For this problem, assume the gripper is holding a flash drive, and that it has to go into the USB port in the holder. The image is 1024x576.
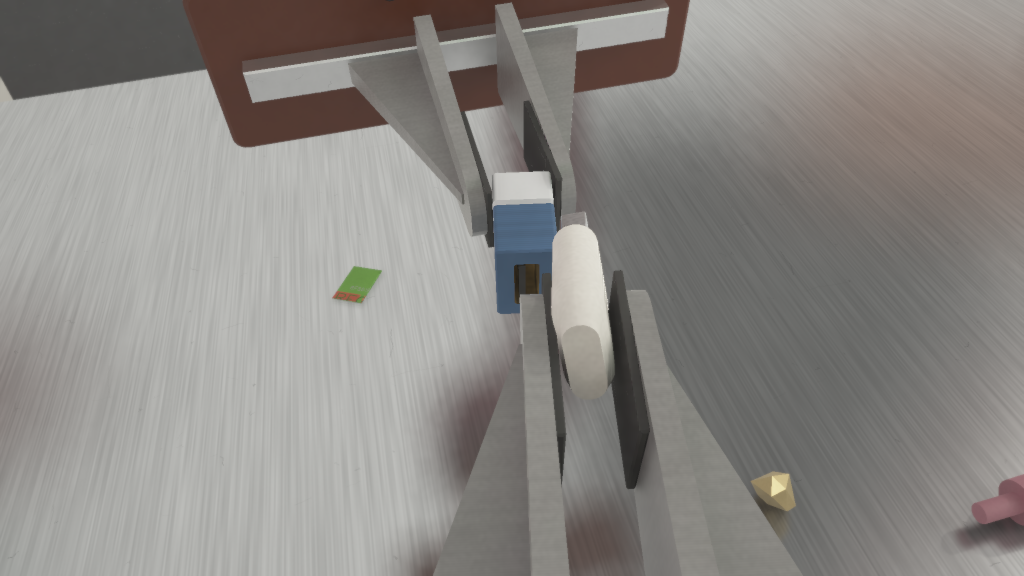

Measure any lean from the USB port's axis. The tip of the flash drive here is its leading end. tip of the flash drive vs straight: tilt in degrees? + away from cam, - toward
+25°
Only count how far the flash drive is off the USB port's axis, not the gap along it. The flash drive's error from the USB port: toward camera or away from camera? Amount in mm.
Toward camera, 16 mm.
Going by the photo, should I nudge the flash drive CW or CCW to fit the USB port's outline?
Nudge it 11° CW.
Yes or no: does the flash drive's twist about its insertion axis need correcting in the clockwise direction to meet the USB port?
Yes
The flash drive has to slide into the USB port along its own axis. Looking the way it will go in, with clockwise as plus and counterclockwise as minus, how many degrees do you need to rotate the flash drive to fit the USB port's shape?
+11°
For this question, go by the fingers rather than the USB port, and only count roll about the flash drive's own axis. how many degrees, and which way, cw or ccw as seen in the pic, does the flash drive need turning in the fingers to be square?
10° cw
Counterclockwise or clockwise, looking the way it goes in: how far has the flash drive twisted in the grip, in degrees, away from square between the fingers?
counterclockwise, 10 degrees
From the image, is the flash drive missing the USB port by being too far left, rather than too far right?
No
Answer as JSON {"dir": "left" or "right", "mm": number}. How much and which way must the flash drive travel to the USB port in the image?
{"dir": "left", "mm": 11}
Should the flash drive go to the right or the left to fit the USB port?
It should go to the left.
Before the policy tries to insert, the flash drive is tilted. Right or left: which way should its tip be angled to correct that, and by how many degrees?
Left, 3 degrees
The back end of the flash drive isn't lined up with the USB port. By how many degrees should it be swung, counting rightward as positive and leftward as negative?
+3°
